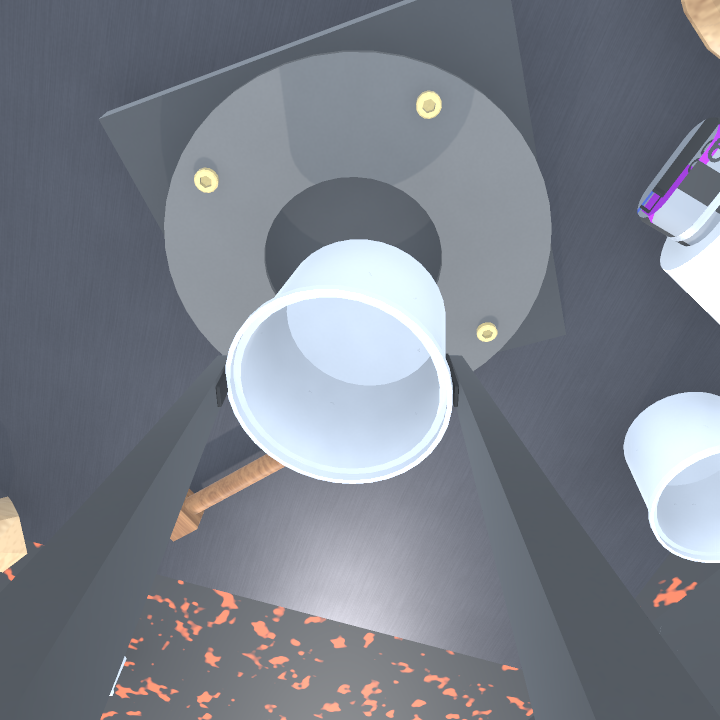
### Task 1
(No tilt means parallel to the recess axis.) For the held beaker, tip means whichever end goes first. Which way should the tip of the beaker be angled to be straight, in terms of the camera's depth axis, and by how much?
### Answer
Toward the camera, 6°

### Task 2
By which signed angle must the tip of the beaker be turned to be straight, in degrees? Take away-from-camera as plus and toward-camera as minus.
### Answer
-6°

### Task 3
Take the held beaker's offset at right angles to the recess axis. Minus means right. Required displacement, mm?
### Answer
2.7 mm

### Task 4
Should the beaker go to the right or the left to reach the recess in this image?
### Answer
The left

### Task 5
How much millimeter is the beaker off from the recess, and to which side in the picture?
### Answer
2.7 mm to the right

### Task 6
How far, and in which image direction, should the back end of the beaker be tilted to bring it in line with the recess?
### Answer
9° to the right

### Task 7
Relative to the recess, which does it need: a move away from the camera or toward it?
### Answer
toward

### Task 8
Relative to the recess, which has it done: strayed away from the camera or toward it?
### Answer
away

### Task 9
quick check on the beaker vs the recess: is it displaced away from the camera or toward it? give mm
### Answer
away from the camera, 2.1 mm
